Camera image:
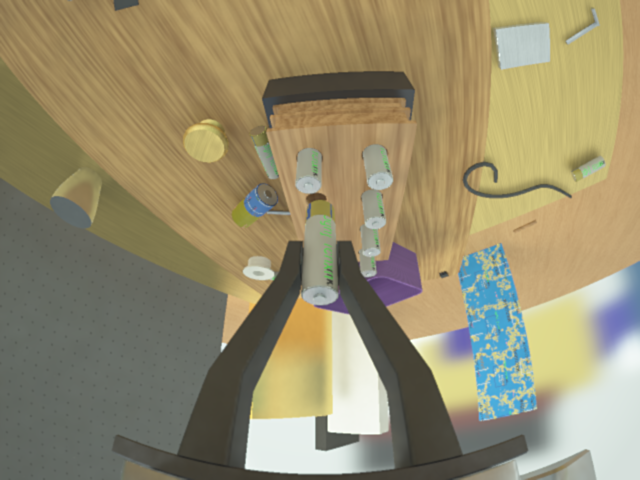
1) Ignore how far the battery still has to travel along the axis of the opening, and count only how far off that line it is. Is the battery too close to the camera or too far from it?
Too close
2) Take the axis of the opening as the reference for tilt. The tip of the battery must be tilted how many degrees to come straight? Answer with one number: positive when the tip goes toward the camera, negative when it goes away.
+12°
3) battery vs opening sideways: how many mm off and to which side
2.3 mm, right
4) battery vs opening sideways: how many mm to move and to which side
2.3 mm, left
